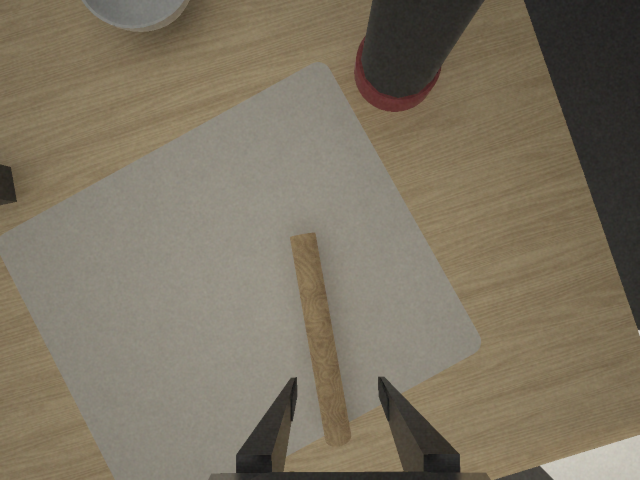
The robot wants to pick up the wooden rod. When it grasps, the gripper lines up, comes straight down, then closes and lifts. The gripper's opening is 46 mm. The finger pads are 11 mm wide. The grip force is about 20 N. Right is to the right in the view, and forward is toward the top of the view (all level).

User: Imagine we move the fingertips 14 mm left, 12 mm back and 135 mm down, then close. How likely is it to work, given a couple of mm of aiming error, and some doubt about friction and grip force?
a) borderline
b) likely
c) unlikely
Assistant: a
